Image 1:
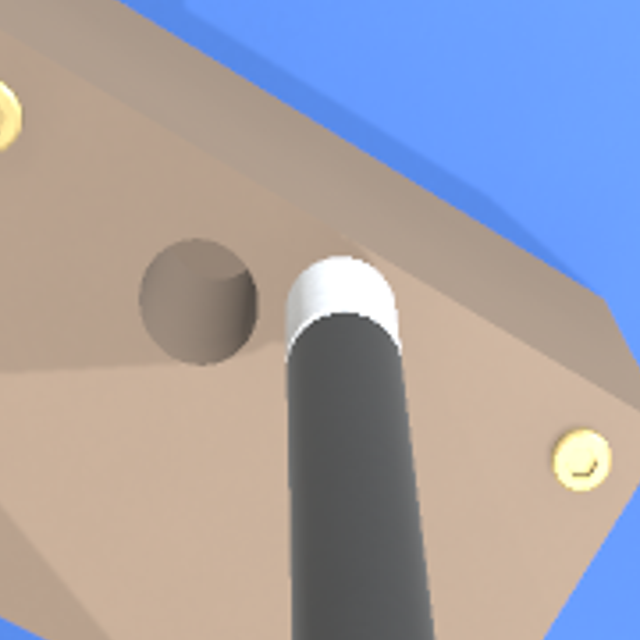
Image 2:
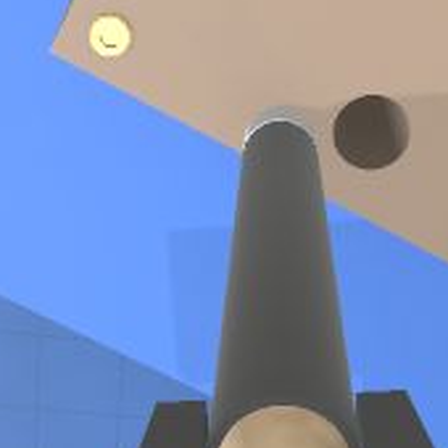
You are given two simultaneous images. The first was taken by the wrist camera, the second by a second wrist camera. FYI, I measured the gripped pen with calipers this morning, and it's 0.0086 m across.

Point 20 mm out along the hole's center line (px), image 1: (185,366)
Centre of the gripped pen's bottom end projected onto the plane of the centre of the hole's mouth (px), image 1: (339,301)
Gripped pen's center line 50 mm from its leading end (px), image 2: (281,237)
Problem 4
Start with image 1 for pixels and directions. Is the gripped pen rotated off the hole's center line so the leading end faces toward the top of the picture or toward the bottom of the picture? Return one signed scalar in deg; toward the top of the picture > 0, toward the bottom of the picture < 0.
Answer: +9
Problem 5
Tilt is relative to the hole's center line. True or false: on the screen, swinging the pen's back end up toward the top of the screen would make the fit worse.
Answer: False
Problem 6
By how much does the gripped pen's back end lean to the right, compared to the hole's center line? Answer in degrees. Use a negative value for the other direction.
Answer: +1
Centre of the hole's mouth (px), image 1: (199,303)
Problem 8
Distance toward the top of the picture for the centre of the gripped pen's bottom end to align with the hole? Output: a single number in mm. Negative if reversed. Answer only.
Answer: -0.1
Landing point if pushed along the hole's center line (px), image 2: (279,133)
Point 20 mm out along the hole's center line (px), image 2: (384,190)
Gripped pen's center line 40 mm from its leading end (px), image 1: (357,552)
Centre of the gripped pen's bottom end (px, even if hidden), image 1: (340,309)
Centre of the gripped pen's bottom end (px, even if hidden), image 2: (280,141)
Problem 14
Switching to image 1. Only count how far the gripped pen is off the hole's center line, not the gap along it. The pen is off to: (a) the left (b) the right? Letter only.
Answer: b
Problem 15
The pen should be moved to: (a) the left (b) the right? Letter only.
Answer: a
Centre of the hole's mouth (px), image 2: (371,132)
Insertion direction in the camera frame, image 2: [-0.01, -0.49, 0.87]
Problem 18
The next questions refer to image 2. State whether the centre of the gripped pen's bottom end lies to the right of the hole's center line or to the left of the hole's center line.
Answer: Left
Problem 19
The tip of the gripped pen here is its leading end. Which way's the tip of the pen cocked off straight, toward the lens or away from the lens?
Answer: Away
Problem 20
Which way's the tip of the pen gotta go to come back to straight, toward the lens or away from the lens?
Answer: Toward
